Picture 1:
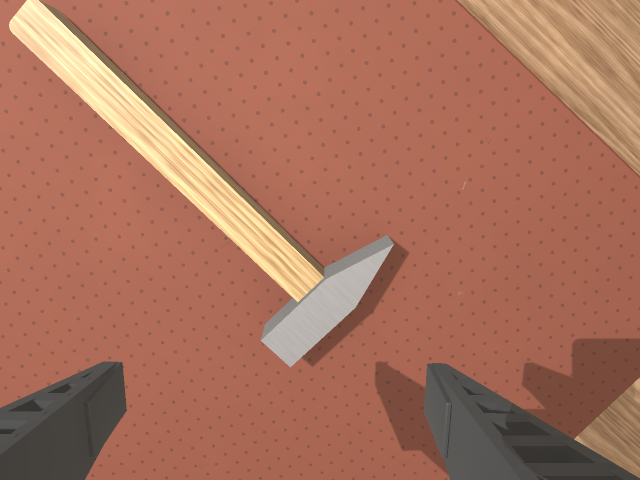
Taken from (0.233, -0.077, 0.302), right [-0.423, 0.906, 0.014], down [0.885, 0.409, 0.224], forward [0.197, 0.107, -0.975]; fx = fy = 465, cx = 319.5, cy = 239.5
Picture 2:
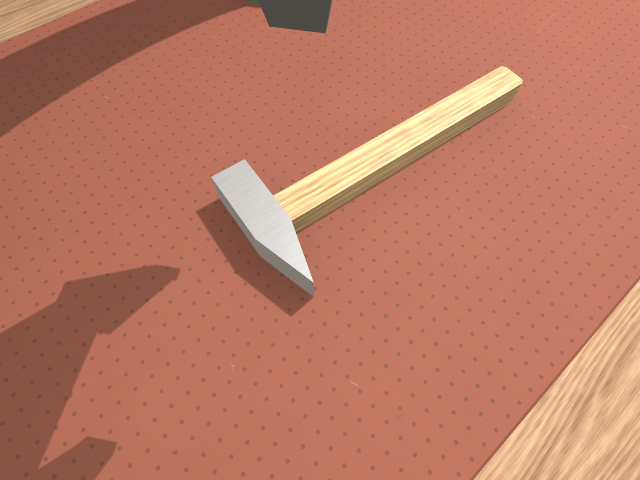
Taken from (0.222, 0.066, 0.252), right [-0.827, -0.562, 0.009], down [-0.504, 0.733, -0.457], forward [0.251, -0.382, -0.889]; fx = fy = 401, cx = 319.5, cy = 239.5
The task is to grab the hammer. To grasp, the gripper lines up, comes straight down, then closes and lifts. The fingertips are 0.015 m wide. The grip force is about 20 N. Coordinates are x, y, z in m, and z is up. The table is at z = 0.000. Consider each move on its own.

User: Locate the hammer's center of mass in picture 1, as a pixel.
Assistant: (304, 286)

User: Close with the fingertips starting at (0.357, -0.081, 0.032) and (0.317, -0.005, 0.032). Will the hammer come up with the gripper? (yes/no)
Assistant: no

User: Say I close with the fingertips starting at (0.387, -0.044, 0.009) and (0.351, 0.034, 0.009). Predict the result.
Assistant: A finger catches its edge, and pushes it aside.
